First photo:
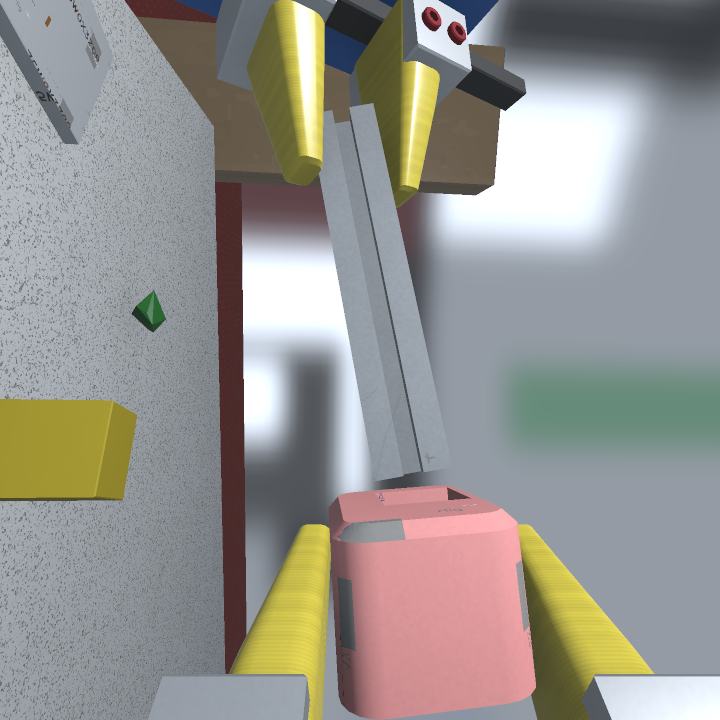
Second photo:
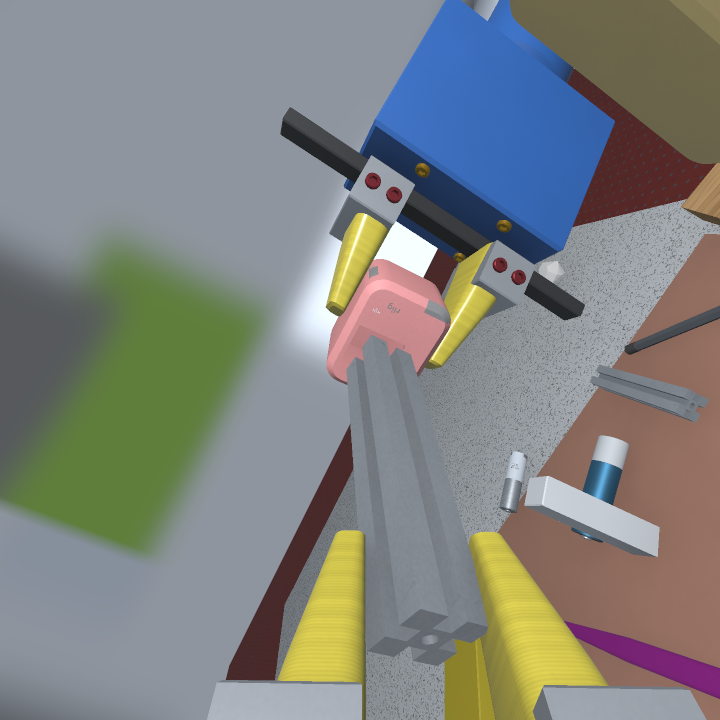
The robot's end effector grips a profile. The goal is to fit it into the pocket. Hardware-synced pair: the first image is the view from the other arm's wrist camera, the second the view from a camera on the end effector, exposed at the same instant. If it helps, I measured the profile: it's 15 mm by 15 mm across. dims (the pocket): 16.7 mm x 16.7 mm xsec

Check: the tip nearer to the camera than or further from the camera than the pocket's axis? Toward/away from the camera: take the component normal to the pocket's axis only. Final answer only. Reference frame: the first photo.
nearer

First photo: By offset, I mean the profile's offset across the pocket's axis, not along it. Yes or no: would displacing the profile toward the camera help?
No

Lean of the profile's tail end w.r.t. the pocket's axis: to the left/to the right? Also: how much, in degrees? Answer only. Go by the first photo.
7 degrees left

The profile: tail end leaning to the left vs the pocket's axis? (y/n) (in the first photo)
yes

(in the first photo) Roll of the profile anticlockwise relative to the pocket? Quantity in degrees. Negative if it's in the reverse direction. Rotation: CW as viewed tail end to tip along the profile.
-6

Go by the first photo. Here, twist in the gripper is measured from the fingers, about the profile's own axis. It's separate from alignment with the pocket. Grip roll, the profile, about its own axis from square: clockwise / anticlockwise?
clockwise

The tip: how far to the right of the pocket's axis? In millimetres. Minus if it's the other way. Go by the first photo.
-1

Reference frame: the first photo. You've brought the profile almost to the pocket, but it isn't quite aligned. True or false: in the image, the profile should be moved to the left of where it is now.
False

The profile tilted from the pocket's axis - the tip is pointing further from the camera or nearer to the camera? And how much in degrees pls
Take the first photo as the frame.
2 degrees nearer

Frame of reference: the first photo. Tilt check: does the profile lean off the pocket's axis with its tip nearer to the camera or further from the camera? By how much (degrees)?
2 degrees nearer
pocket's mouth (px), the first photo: [419, 495]
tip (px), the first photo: [410, 472]
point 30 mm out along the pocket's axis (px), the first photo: [407, 353]
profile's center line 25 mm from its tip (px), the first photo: [386, 355]
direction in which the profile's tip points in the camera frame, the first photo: [0.18, 0.96, -0.20]
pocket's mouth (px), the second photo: [371, 355]
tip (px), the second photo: [378, 362]
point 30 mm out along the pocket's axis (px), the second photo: [373, 407]
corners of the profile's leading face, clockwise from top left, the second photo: [371, 334], [410, 354], [384, 387], [346, 369]
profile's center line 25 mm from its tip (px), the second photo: [387, 413]
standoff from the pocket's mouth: 5 mm
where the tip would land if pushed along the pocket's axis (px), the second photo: [377, 354]
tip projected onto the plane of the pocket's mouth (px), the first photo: [412, 497]

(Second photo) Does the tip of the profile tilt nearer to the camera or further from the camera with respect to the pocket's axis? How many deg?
6 degrees nearer

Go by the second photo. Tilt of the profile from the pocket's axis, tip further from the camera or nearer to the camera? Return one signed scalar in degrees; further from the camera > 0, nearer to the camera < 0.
-6
